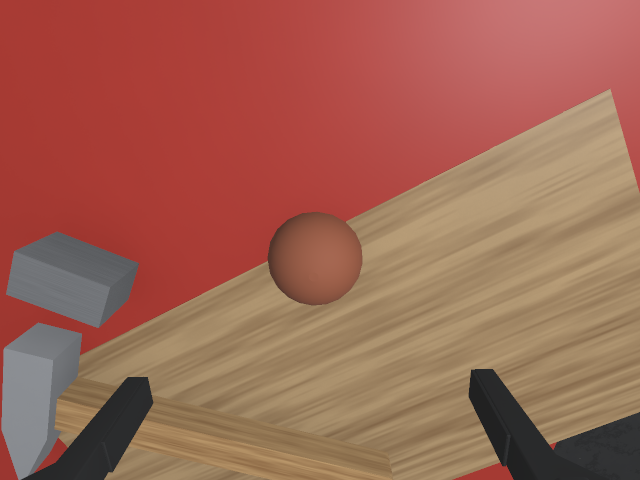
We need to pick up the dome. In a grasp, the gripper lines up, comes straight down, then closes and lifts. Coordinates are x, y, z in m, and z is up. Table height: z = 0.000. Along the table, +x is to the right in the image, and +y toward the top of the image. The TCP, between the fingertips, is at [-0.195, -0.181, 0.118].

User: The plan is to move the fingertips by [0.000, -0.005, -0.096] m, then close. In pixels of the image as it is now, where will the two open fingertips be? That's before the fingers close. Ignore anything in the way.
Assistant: [228, 273] and [405, 268]

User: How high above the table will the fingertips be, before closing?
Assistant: 0.023 m

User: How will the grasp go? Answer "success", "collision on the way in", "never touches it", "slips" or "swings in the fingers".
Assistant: slips
